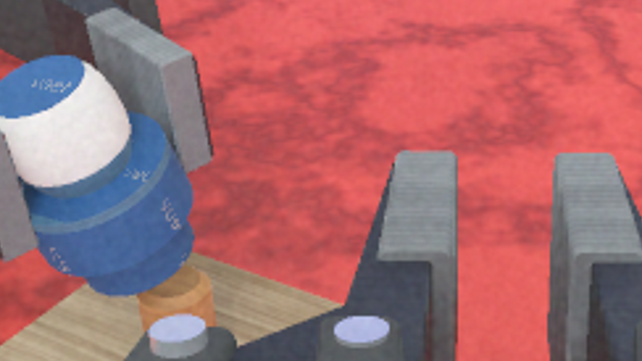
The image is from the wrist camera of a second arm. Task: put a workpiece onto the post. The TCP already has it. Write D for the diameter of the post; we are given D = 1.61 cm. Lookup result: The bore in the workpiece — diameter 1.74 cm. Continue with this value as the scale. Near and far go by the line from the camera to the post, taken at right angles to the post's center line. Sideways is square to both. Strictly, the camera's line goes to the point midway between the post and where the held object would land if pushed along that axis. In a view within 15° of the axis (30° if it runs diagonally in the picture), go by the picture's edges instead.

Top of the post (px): (172, 280)
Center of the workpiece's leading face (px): (140, 254)
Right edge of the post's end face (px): (200, 275)
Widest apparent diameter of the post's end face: 57 px
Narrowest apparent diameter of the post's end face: 32 px
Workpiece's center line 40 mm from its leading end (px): (52, 111)
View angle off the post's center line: 54°
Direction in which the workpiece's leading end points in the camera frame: [0.18, 0.70, 0.69]
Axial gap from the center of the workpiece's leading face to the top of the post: 10.4 mm
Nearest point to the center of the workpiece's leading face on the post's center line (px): (165, 242)
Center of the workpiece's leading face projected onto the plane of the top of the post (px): (147, 293)
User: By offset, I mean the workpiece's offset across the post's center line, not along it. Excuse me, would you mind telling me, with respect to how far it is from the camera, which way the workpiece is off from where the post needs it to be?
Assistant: Too near the camera
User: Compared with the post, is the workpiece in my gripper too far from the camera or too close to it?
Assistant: It's too close to the camera.
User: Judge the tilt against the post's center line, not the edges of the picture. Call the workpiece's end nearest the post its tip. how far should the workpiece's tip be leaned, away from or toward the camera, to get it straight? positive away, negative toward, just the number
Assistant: -6°
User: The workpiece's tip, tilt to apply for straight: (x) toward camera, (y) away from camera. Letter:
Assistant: x
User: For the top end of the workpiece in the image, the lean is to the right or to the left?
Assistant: left
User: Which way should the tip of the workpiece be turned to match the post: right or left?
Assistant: Left
